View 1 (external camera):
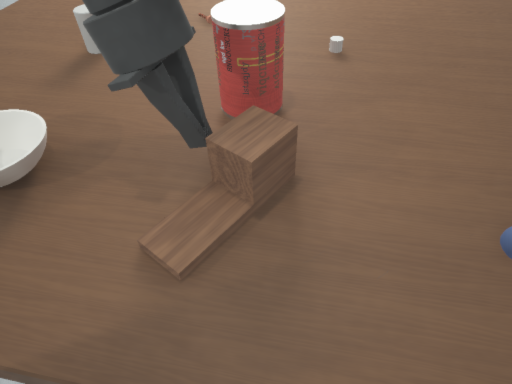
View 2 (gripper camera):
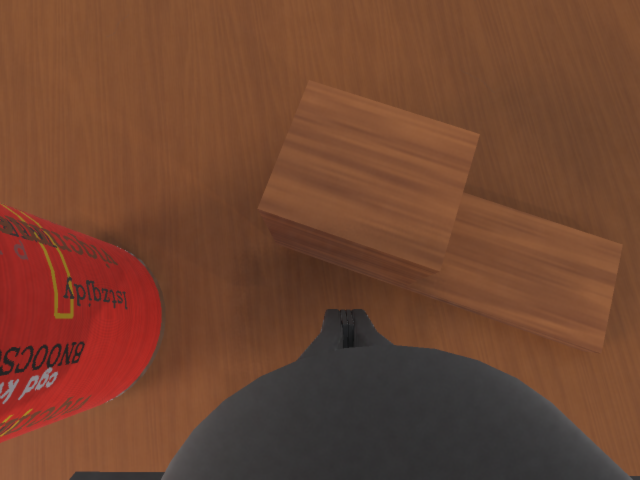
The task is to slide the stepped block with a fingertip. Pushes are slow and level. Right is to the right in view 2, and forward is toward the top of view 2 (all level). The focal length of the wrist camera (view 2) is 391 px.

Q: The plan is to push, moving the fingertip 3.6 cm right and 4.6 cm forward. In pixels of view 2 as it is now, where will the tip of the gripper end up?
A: (430, 221)

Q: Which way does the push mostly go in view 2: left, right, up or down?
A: up

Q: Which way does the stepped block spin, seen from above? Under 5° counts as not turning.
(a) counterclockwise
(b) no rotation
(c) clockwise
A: a

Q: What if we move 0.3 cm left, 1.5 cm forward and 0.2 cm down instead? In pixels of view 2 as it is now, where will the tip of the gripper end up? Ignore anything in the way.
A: (335, 298)

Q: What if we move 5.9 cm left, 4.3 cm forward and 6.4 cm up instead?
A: (118, 168)
